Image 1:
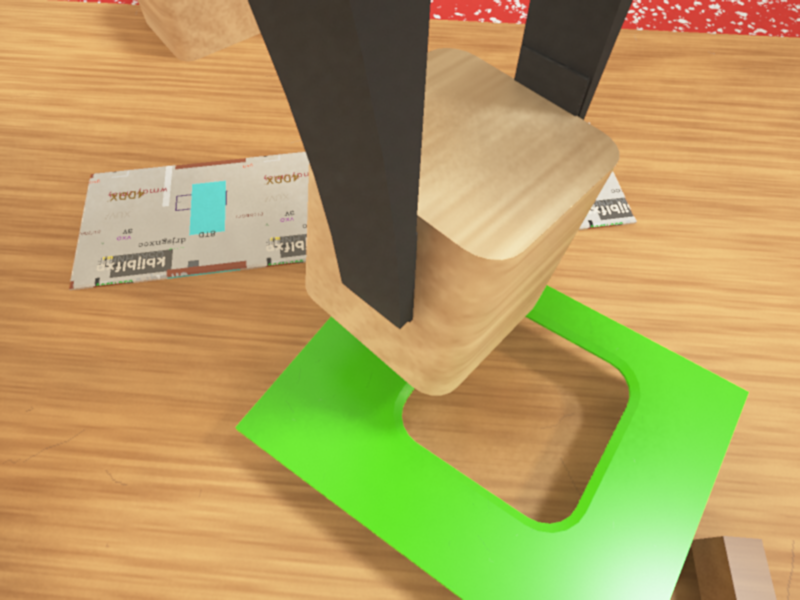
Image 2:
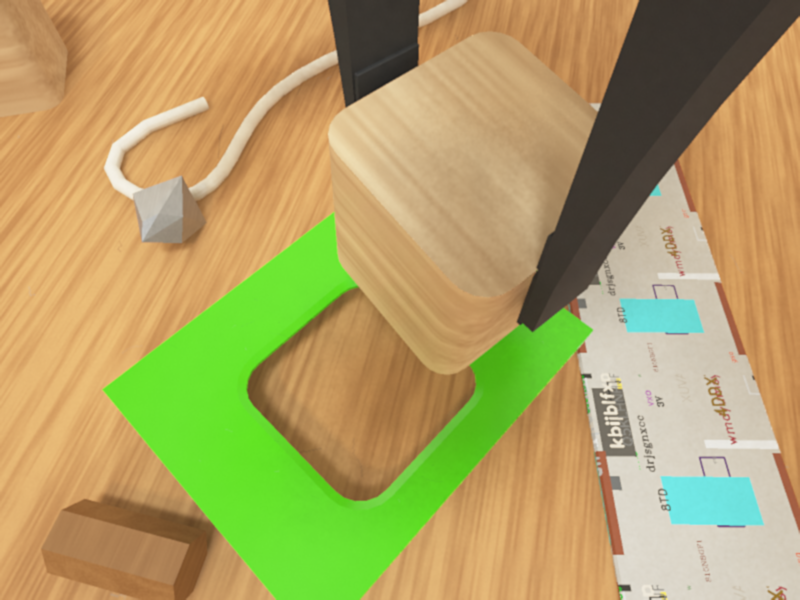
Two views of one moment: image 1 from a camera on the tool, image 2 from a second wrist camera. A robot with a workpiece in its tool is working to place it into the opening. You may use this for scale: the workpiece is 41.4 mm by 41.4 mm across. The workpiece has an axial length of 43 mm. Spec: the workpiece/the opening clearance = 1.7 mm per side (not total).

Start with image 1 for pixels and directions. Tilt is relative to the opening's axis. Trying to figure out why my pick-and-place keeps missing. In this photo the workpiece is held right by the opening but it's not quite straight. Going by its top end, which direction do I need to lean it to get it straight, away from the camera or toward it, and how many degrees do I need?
Toward the camera, 7°
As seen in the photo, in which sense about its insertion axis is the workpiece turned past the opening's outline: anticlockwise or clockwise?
clockwise
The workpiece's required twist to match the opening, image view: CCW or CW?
CCW
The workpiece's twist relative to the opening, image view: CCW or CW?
CW
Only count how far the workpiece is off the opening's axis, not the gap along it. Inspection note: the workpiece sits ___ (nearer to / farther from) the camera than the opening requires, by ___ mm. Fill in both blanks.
Farther from, 10.9 mm
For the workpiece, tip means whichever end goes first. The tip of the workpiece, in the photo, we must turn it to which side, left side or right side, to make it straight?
right
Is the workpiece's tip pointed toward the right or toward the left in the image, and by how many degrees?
Toward the left, 7°
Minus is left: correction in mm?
27.1 mm
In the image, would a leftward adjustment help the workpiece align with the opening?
No
